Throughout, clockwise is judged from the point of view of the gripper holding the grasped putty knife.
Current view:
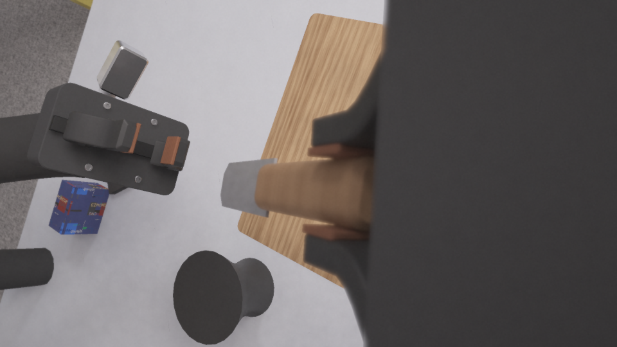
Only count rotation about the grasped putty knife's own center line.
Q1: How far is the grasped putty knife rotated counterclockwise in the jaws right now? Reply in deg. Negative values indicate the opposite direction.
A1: -5.0
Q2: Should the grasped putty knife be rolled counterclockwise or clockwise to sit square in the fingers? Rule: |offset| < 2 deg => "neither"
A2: counterclockwise
